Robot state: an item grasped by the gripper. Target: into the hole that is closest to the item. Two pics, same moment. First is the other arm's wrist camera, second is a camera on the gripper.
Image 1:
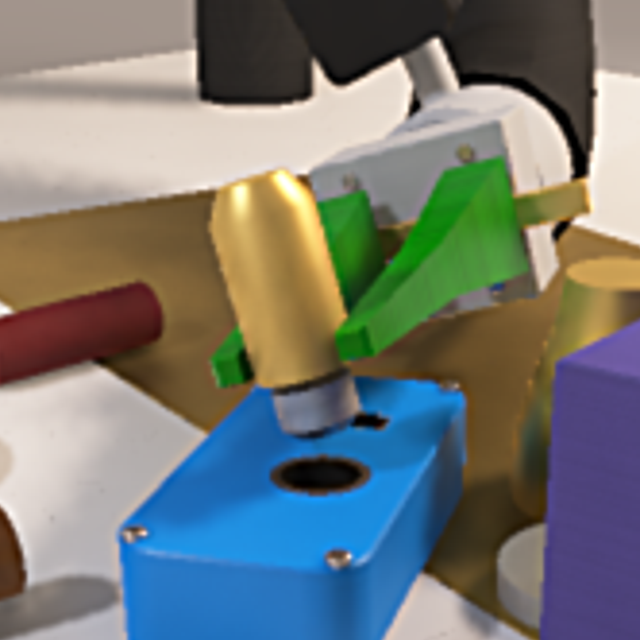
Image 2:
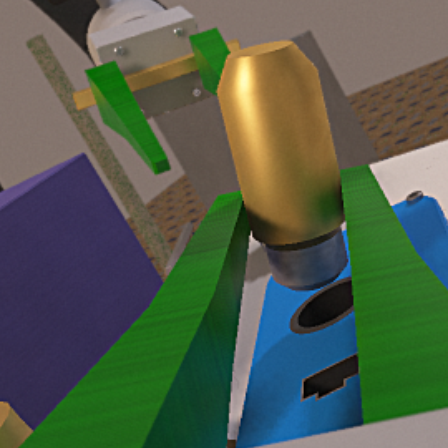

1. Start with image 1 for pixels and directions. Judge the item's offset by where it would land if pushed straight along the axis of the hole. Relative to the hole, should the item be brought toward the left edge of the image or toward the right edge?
It should be brought toward the left edge.

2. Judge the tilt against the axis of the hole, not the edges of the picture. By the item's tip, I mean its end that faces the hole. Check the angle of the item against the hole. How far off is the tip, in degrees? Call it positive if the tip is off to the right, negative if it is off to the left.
+15°

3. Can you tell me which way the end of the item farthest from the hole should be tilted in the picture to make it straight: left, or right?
Right

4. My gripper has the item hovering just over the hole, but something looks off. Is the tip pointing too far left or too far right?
Too far right.

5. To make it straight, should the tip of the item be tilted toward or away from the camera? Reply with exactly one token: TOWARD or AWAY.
AWAY

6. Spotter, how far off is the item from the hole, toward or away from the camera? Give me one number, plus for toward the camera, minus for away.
-3.6 mm

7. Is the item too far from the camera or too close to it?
Too far from the camera, by 3.6 mm.

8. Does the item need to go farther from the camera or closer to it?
Closer to the camera, by 3.6 mm.
